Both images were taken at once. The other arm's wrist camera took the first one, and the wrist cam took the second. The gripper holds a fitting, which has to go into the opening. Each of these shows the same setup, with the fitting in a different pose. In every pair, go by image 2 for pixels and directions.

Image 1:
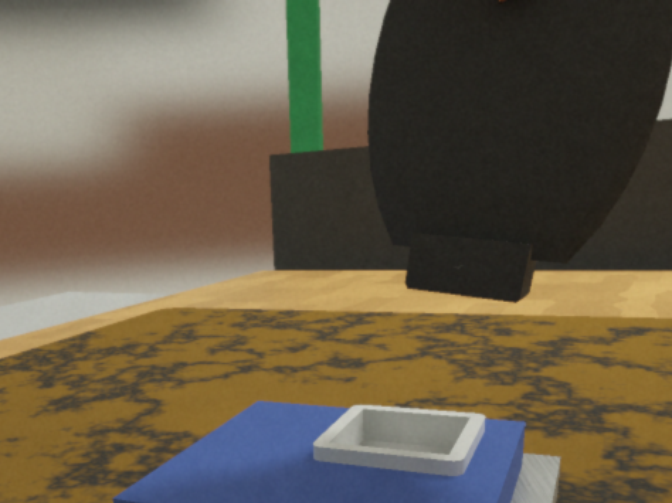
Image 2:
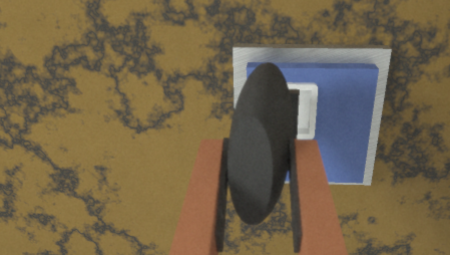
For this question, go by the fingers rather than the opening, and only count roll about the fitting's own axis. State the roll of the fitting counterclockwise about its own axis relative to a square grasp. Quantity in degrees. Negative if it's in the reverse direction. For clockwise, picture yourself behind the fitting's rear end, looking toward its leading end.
-1
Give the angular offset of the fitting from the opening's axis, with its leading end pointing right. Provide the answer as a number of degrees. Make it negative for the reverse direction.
5
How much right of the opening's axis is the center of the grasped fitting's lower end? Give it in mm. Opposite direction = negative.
-6.2
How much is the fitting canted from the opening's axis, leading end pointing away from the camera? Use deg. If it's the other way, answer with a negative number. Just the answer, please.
8

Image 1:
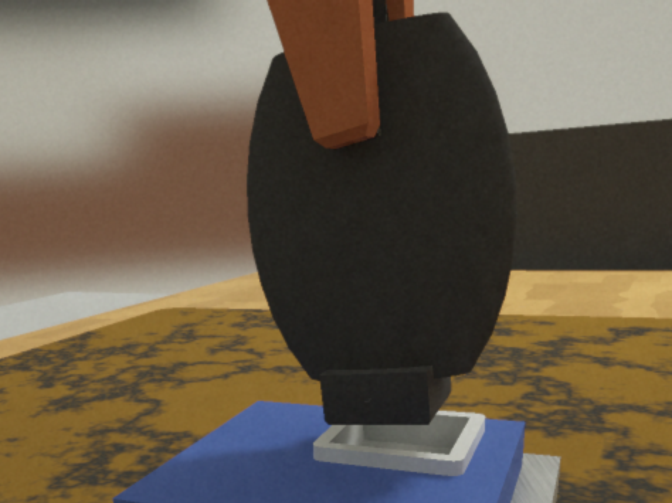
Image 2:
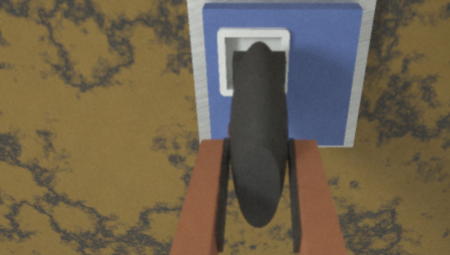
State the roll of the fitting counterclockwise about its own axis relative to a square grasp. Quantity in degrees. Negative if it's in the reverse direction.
0
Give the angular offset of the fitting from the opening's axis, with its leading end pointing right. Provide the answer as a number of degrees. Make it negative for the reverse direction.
0
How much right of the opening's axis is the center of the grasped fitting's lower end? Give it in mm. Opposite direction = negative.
2.7
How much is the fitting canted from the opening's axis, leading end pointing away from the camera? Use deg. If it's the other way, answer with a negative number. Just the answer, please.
-5

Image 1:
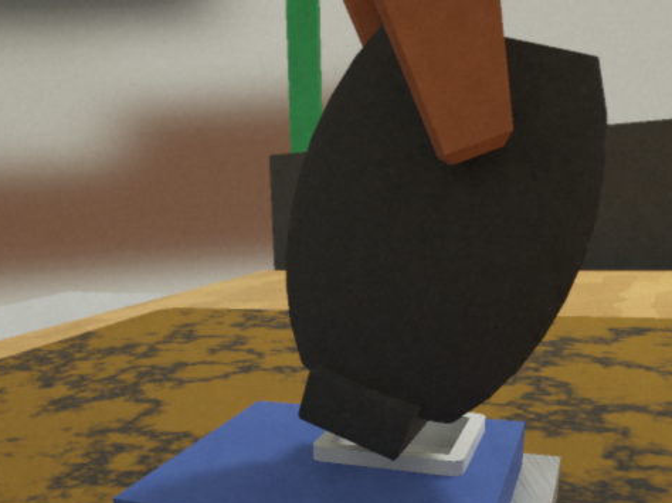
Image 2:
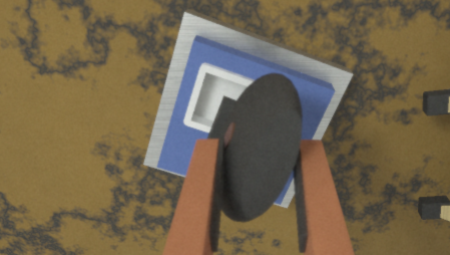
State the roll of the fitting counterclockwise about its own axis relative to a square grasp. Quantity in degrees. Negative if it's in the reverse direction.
-22
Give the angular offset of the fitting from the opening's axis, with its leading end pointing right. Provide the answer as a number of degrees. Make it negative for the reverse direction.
-8
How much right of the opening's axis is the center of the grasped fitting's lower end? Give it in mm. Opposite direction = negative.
7.3
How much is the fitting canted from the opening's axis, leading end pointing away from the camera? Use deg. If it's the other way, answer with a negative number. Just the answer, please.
17

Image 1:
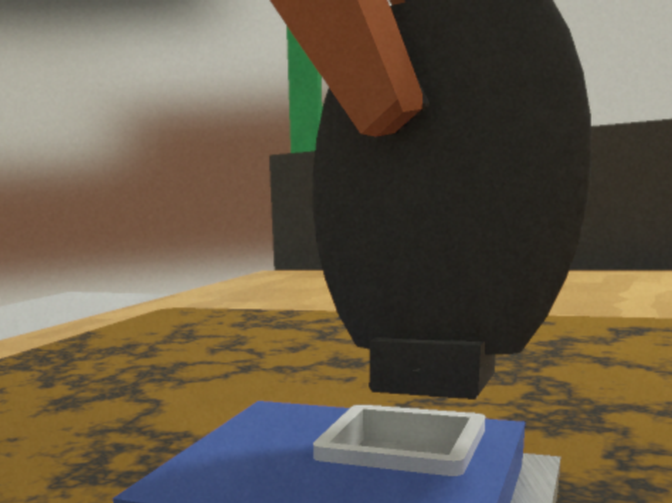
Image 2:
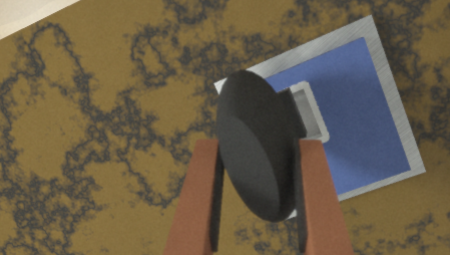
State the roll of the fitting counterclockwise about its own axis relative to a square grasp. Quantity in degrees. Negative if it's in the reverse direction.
23
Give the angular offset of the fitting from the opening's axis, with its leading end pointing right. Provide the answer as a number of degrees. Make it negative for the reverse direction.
2
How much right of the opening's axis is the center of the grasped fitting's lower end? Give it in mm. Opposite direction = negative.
-5.6
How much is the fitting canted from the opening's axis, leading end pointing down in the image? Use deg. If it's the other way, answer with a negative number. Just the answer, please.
-1
